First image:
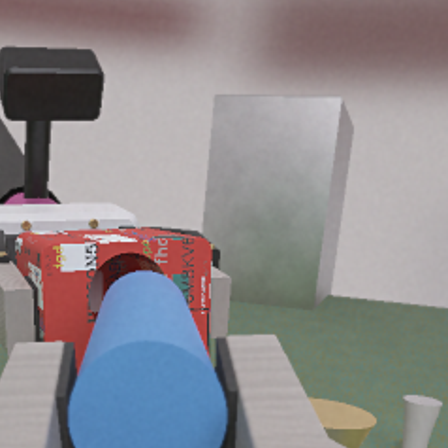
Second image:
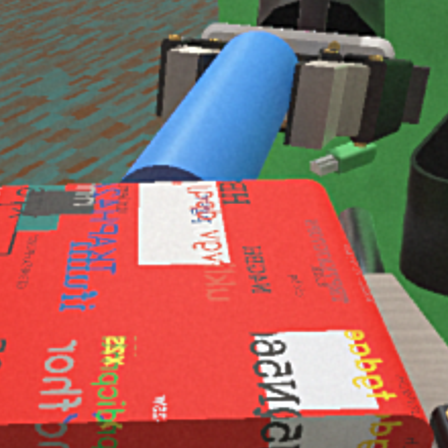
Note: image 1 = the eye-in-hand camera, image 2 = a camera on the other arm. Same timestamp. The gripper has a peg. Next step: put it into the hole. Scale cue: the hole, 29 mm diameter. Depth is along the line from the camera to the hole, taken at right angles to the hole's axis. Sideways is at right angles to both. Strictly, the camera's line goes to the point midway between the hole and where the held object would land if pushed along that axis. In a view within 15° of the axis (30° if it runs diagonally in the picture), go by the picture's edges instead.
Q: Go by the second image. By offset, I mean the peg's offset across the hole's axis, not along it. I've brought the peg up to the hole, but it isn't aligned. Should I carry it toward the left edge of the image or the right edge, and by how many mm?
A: The left edge, 2.2 mm

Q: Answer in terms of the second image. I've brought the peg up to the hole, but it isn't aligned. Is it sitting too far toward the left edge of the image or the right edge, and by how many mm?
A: The right edge, 2.2 mm

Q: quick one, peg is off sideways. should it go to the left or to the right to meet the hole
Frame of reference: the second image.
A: to the left

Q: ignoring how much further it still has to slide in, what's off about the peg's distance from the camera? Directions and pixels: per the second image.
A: it's too far

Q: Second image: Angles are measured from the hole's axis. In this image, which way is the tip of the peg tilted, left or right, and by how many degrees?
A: Left, 18.6 degrees
